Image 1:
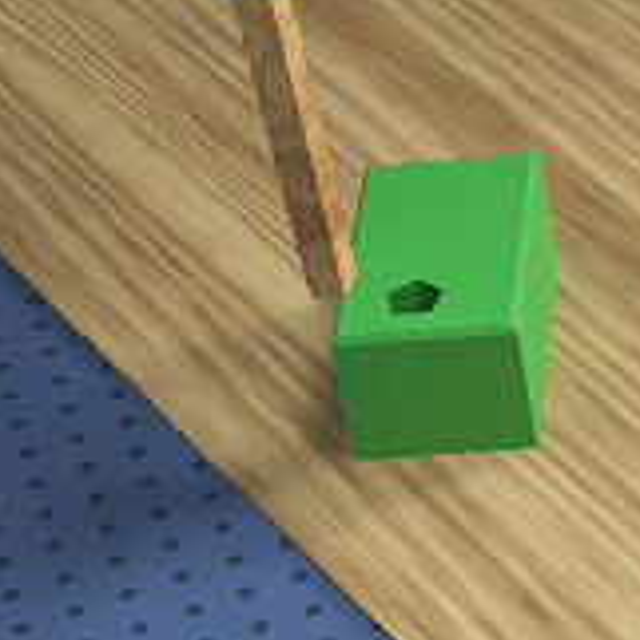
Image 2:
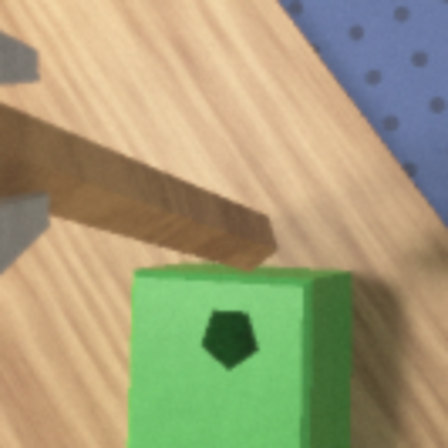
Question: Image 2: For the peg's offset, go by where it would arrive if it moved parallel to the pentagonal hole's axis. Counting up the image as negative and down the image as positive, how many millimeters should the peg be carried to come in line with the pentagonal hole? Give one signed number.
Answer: +14.0 mm

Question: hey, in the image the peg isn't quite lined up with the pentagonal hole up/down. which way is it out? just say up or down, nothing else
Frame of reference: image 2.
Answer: up

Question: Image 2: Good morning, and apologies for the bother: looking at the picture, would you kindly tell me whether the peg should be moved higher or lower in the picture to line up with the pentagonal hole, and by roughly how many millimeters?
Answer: Lower, by 14.0 mm

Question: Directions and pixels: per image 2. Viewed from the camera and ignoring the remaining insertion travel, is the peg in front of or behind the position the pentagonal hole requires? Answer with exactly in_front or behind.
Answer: in_front

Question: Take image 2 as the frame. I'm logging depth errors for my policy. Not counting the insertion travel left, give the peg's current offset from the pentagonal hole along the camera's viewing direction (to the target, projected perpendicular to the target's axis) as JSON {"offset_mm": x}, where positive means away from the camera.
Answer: {"offset_mm": -13.3}

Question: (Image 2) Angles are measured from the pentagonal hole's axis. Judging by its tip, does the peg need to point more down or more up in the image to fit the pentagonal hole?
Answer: up

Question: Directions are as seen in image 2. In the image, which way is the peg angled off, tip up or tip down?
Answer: Tip down
